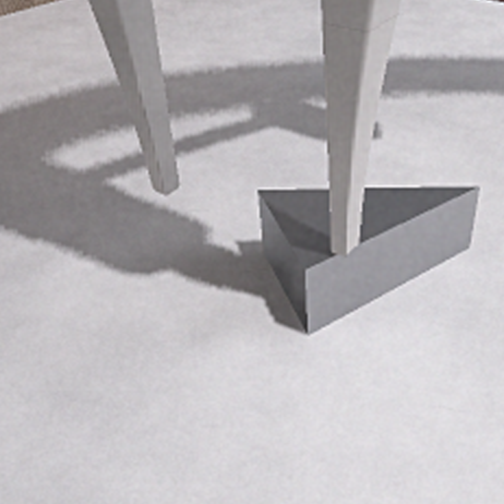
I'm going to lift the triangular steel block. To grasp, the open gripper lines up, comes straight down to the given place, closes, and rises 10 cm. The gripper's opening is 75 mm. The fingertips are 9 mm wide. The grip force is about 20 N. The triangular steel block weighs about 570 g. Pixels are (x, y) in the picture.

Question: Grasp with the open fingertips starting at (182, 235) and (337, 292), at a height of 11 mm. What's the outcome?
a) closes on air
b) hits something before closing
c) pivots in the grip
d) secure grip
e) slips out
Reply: b
